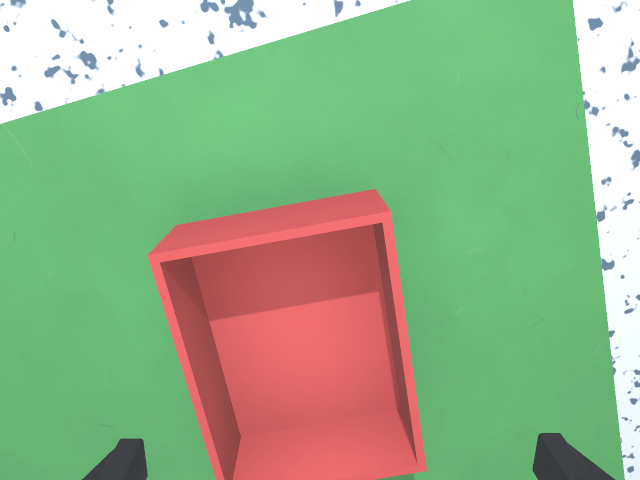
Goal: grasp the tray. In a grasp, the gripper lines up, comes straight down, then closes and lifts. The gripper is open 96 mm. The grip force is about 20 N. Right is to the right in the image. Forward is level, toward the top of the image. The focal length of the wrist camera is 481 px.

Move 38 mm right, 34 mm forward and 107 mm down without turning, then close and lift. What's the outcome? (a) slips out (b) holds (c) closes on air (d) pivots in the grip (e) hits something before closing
e

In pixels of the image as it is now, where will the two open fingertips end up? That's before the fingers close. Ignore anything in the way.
(302, 213) and (519, 213)
